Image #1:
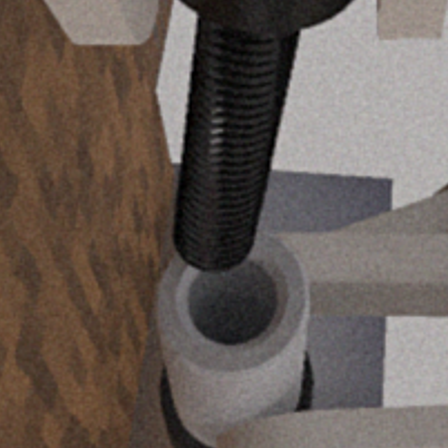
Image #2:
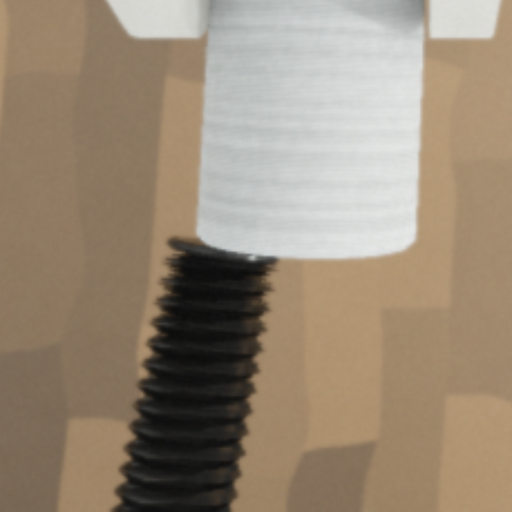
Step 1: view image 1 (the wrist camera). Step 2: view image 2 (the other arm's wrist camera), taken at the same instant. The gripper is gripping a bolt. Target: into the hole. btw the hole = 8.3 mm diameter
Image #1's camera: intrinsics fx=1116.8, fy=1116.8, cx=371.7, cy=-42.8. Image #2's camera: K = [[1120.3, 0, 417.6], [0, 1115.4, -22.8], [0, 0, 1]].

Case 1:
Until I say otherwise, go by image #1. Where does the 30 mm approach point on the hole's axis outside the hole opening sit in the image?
(224, 151)
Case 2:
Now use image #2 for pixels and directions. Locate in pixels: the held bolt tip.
(224, 245)
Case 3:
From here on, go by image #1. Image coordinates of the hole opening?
(232, 296)
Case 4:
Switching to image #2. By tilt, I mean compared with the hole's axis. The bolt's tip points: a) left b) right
b
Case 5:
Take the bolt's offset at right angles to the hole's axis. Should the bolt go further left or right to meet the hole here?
right
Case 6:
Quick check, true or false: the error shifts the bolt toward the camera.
False
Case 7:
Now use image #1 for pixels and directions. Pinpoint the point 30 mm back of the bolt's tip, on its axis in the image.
(247, 35)
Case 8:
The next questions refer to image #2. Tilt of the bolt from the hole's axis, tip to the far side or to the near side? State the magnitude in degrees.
Far side, 6°
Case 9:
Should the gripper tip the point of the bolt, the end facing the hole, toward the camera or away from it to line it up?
Toward the camera
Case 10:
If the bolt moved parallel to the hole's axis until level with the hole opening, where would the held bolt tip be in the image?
(225, 233)
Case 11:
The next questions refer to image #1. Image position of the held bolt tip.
(213, 236)
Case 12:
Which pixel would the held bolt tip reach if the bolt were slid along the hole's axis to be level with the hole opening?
(214, 239)
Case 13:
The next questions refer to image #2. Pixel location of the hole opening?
(306, 240)
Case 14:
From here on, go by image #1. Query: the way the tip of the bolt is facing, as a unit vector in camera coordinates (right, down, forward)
[-0.18, 0.68, 0.71]
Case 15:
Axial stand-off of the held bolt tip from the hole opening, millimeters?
1 mm
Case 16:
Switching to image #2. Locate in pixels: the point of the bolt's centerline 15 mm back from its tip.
(179, 478)
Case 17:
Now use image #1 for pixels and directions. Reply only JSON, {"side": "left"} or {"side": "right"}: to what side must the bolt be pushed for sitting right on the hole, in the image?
{"side": "right"}
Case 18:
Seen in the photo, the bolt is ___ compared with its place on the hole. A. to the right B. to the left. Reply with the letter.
B
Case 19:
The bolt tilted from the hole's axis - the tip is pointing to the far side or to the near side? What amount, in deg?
Near side, 7°
